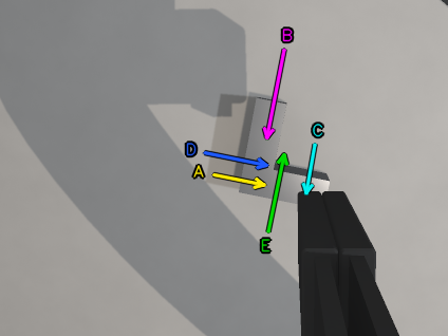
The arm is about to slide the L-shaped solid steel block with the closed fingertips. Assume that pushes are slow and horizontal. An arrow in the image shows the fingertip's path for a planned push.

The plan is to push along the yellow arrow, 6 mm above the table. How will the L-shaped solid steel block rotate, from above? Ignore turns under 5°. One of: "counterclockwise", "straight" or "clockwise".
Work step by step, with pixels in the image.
The push goes from (214, 174) to (263, 184).
In the image, it goes mostly right.
The center of mass is at (276, 161).
The push's line passes below the center of mass.
Pushing right, below the center of mass, turns it counterclockwise.
Answer: counterclockwise
